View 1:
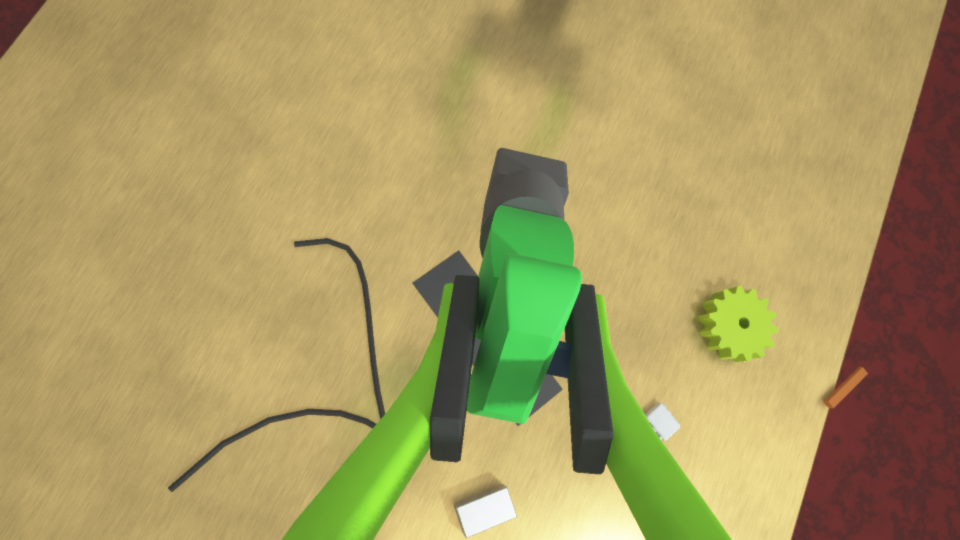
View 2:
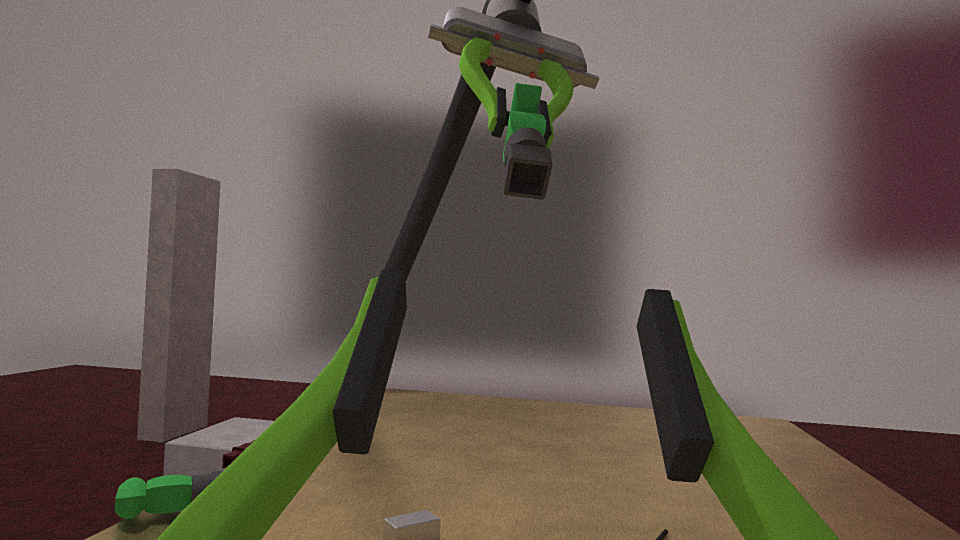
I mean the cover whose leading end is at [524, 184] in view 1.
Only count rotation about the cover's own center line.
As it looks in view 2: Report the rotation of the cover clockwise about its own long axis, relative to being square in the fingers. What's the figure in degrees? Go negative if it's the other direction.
-10

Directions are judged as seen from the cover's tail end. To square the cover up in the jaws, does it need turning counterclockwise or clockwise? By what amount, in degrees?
10° counterclockwise

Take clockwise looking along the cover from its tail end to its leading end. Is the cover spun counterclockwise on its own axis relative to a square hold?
No

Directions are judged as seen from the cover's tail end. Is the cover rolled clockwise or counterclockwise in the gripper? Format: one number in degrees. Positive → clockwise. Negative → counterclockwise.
10
